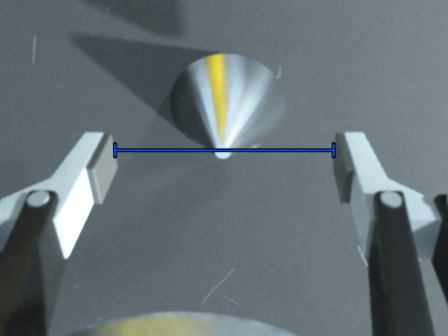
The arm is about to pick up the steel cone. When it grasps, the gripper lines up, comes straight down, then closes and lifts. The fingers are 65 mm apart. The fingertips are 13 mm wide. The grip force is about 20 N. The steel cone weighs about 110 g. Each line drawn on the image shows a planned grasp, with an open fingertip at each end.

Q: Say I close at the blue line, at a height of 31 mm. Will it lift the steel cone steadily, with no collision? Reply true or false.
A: false
